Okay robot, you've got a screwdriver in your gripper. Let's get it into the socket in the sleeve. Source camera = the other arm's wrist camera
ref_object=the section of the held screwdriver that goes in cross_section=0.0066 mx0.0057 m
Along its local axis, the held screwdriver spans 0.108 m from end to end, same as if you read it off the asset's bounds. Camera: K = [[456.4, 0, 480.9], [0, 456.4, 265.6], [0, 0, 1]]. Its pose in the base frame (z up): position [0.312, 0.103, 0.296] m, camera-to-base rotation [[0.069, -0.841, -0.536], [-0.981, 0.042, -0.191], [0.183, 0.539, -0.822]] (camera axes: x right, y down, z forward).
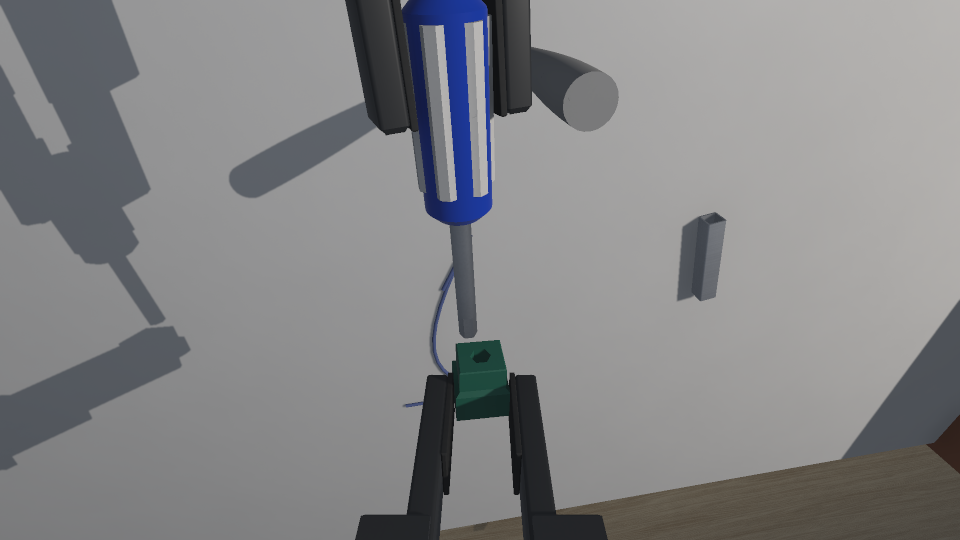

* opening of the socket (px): (480, 355)
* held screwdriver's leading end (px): (468, 333)
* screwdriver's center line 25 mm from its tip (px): (464, 279)
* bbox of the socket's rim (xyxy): [470, 349, 490, 362]
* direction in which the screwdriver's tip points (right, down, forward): [0.04, 0.81, 0.59]
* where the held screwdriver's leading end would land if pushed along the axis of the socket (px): (468, 336)
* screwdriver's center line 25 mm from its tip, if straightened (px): (468, 277)
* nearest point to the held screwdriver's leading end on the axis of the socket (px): (480, 352)

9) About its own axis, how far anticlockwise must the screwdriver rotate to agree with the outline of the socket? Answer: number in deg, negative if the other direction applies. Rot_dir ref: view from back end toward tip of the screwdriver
-1

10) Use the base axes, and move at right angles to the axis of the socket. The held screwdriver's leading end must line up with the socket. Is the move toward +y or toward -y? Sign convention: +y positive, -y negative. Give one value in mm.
-2.6

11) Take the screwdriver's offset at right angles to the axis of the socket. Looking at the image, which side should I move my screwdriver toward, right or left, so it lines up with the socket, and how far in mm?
Right, 4.3 mm

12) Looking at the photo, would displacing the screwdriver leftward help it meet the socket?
No

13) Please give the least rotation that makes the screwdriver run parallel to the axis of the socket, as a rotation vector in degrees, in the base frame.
[0, 2, -3]

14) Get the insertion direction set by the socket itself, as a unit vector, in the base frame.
[-1.00, -0.06, -0.01]

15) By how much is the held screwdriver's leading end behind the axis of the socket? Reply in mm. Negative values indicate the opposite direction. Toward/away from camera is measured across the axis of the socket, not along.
9.9

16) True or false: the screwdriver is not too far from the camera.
False

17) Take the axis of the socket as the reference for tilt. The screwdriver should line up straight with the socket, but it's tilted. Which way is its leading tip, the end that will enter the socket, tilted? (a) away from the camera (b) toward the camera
a

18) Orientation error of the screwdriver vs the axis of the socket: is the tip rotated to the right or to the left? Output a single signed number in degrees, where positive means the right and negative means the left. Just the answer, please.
3

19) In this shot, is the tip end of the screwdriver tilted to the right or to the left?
It's tilted to the right.
